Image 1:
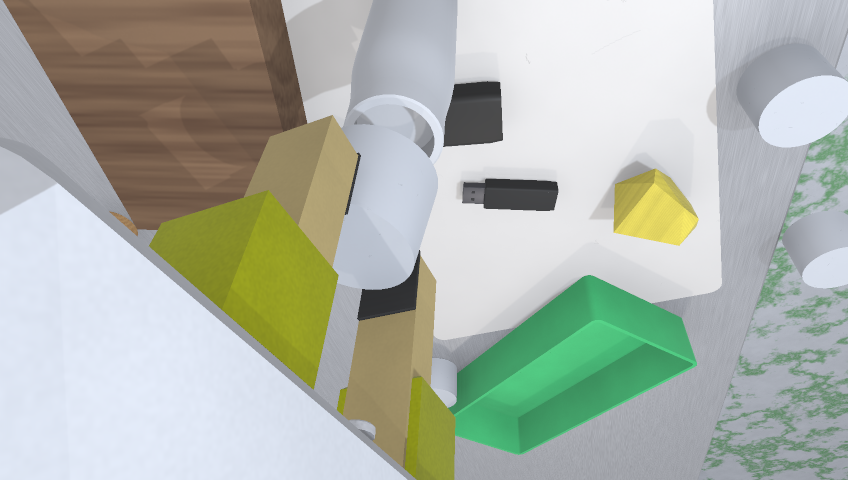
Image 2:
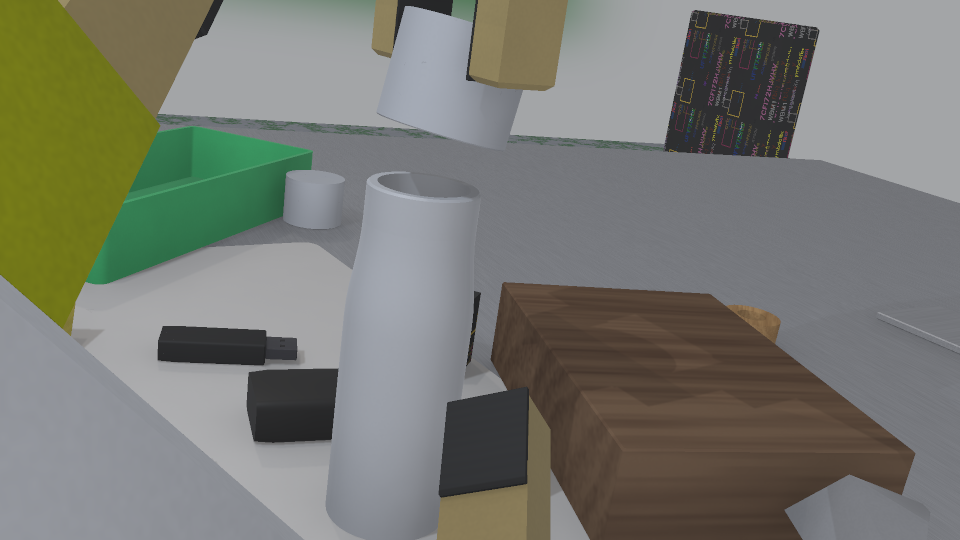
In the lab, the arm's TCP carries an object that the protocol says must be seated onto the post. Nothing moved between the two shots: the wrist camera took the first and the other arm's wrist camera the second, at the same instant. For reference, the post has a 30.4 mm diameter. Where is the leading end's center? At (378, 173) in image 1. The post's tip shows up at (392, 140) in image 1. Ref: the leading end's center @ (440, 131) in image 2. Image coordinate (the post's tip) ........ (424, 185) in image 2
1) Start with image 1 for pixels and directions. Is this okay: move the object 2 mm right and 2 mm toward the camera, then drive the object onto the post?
No. Swing the object's back end 9° right and 6° toward the camera, pivoting on its leading end. Then make that move, and push it straight on.
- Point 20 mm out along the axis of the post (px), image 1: (385, 184)
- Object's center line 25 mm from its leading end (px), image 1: (350, 240)
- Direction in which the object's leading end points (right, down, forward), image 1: [0.23, -0.75, 0.62]
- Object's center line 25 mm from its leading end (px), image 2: (468, 36)
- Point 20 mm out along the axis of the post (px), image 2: (433, 109)
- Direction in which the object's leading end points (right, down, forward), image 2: [-0.29, 0.94, 0.19]
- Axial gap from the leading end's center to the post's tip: 14 mm
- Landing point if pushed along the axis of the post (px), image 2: (434, 184)
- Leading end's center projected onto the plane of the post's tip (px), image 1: (383, 143)
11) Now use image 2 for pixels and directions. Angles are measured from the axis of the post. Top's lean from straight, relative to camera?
6° away from the camera.
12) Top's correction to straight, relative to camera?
6° toward the camera.
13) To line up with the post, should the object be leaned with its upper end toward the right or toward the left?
Its upper end should be leaned toward the left.
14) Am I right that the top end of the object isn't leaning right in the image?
No
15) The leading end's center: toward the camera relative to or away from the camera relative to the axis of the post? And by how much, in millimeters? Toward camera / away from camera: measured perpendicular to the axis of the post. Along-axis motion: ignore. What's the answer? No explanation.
Away, 2 mm
